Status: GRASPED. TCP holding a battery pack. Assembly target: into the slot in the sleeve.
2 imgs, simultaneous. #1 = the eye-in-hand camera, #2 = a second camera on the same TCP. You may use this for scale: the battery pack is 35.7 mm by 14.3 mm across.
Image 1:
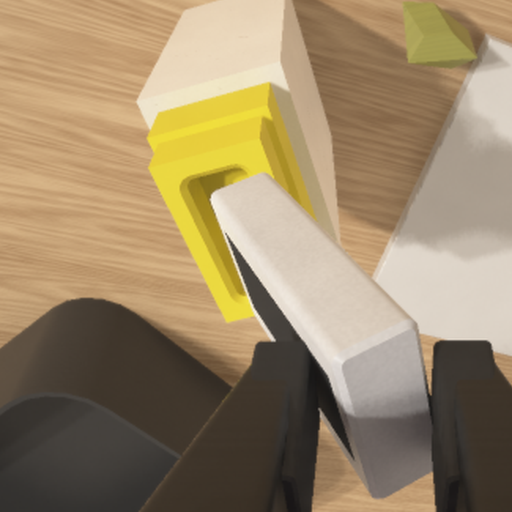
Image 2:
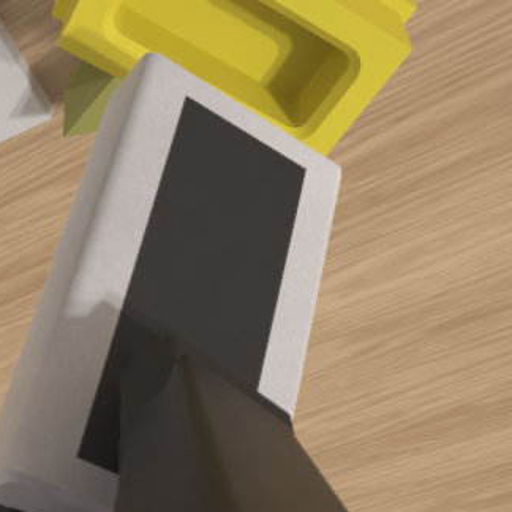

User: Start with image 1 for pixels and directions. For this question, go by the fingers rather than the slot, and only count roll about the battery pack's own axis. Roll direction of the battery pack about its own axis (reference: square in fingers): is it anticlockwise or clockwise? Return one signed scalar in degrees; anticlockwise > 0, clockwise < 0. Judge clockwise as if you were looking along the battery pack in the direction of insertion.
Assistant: 10
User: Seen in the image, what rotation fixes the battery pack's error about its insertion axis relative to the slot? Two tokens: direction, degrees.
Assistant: anticlockwise 3
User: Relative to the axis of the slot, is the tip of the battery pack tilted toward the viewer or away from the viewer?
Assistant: Away
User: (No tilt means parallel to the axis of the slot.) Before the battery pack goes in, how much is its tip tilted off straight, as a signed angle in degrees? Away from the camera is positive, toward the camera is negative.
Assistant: +9°
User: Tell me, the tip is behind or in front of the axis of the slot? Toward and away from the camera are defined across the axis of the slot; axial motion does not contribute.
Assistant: In front
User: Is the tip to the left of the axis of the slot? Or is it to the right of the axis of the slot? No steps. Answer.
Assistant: Right
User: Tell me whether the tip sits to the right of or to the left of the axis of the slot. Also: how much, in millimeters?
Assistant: Right, 5 mm
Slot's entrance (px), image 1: (241, 240)
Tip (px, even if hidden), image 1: (261, 248)
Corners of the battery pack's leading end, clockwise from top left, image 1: (212, 194), (264, 173), (302, 293), (258, 313)
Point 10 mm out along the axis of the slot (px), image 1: (238, 262)
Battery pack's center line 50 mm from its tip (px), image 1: (354, 369)
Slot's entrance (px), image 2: (232, 47)
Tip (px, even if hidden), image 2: (227, 131)
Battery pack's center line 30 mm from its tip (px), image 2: (182, 297)
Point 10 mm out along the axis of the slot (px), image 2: (234, 77)
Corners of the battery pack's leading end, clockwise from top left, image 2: (154, 50), (338, 165), (289, 200), (115, 96)
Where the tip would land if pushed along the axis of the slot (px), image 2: (226, 94)
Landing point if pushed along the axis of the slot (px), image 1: (263, 222)
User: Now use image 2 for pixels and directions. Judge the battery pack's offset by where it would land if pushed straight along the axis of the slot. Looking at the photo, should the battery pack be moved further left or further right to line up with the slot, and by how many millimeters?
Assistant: Further right, 1 mm
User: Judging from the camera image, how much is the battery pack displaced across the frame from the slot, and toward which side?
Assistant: 1 mm toward the left
